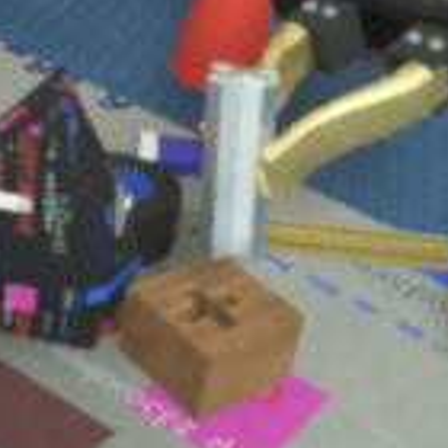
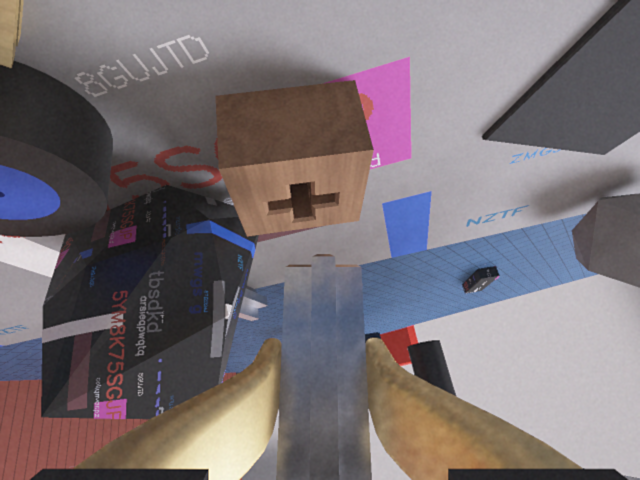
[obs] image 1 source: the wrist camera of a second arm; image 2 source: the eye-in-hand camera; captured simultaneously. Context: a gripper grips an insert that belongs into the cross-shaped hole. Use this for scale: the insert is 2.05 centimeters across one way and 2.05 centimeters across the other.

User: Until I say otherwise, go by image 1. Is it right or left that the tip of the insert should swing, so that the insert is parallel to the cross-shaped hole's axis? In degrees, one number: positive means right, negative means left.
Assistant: -6

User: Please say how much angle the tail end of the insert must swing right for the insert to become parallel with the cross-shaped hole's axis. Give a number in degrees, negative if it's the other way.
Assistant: +6

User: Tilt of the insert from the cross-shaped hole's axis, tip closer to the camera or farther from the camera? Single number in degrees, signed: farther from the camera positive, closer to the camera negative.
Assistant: -6

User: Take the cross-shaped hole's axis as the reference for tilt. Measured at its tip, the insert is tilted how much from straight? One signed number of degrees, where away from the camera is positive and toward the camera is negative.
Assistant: -6°

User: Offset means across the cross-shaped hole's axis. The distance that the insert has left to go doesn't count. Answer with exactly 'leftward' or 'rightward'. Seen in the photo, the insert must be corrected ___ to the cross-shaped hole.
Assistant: leftward

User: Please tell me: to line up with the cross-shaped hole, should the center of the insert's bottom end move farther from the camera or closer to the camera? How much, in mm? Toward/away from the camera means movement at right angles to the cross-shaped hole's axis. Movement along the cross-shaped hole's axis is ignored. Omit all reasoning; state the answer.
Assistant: 1.4 mm farther

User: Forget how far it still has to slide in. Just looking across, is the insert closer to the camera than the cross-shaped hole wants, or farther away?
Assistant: closer
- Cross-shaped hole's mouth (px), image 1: (210, 304)
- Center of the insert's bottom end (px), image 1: (231, 250)
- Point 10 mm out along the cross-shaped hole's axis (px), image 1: (215, 277)
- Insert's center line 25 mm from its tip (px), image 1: (236, 171)
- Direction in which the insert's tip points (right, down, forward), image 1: [-0.10, 0.90, 0.42]
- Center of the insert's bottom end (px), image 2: (323, 266)
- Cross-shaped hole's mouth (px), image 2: (302, 204)
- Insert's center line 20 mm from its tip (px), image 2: (323, 340)
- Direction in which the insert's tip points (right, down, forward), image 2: [0.00, -0.91, 0.42]
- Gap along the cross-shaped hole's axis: 21.2 mm
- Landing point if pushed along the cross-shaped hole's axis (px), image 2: (312, 201)
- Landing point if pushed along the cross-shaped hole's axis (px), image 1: (219, 308)

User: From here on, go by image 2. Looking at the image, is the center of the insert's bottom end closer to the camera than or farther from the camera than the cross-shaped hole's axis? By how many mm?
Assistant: 0.8 mm closer

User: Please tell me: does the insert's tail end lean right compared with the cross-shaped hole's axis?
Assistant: No
